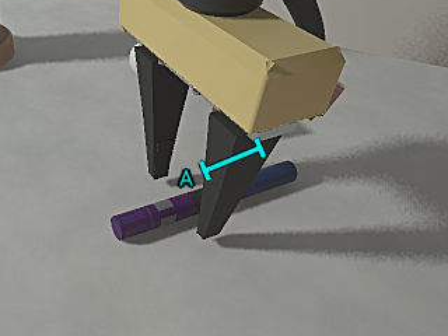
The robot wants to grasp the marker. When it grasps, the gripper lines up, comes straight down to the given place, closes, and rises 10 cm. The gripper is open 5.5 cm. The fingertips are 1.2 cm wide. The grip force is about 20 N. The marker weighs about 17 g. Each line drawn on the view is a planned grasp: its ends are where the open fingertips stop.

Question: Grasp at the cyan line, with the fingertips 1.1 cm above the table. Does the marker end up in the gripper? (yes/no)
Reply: no
